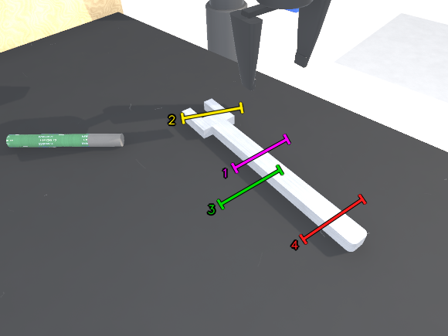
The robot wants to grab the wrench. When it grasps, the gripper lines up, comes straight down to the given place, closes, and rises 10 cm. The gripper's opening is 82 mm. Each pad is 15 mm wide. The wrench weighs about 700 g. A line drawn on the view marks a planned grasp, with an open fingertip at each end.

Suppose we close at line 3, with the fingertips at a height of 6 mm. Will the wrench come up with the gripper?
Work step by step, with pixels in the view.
Open fingertips: (220, 204) and (279, 169)
Way in: a finger hits the wrench at (275, 161).
Answer: No.
